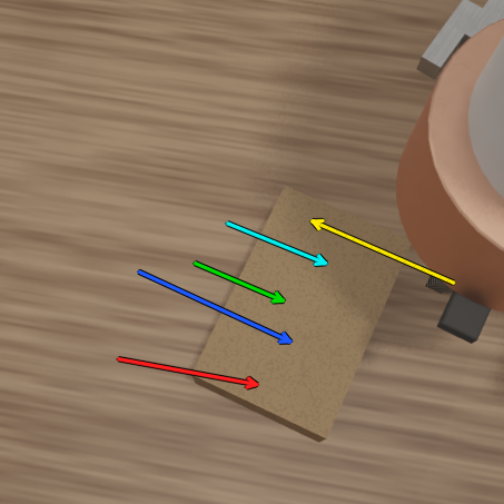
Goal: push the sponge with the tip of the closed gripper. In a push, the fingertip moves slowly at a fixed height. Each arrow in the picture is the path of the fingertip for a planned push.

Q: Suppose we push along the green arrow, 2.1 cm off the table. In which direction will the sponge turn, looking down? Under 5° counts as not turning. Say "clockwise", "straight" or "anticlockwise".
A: straight
